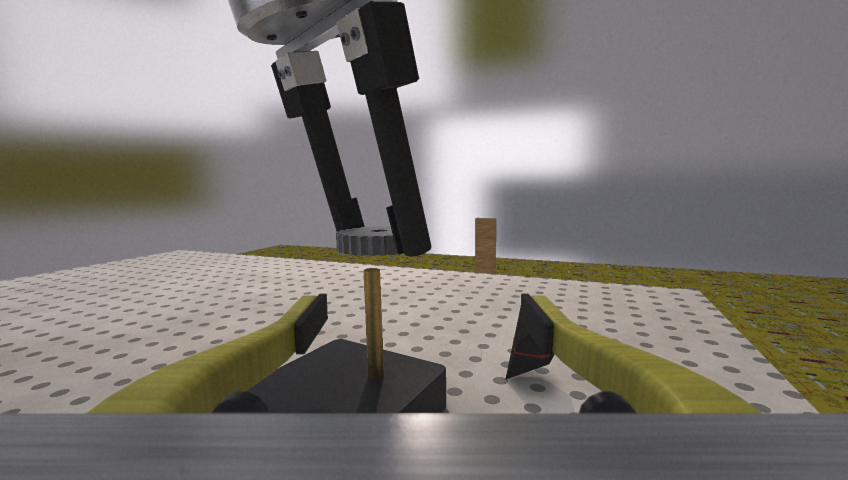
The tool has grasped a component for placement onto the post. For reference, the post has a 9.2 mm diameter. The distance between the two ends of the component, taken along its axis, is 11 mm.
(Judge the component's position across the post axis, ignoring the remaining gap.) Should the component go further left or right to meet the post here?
left

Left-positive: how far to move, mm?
5.1 mm

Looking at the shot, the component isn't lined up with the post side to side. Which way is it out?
Right

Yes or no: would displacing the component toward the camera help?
Yes
